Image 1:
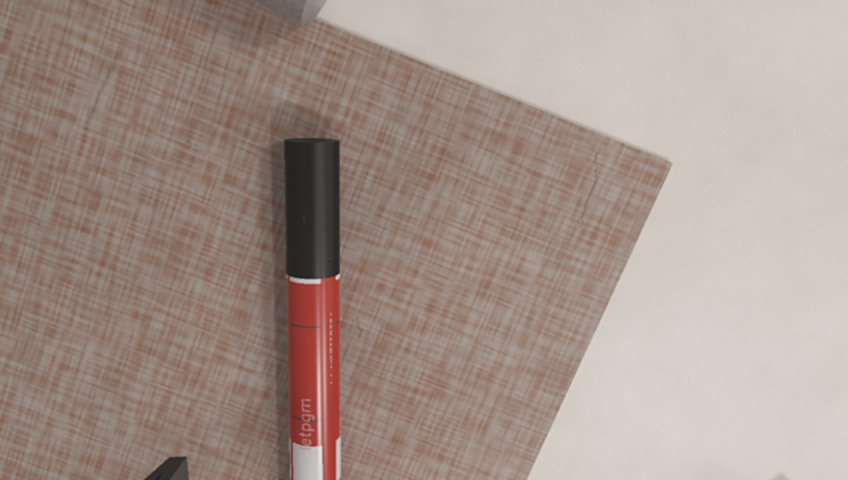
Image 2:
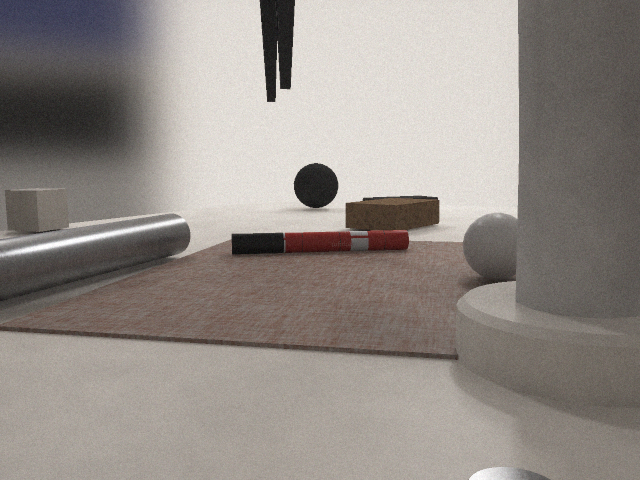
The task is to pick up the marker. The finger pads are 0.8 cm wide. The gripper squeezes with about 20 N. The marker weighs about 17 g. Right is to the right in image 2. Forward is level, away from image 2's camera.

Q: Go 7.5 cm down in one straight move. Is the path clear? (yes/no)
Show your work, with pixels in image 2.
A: Path of the gripper's tip: (277, 96) to (278, 184)
Height above the table: 12.6 cm to 5.2 cm
Nothing is in the way.
Answer: yes
